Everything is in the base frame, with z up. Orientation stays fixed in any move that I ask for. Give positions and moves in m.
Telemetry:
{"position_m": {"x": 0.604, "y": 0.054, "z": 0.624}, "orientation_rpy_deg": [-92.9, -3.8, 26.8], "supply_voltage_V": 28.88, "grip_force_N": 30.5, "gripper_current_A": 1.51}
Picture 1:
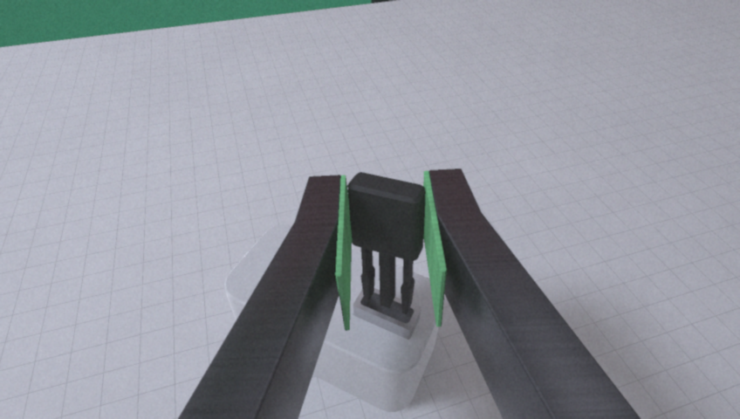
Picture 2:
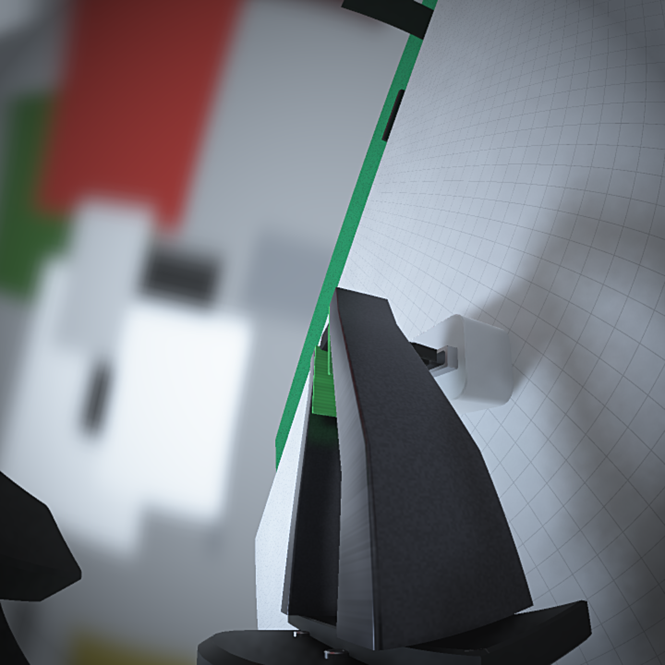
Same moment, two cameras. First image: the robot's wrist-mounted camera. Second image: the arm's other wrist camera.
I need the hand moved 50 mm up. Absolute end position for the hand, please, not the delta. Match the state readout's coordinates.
{"x": 0.604, "y": 0.054, "z": 0.674}
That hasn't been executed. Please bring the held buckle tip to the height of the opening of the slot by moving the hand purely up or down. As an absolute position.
{"x": 0.604, "y": 0.054, "z": 0.621}
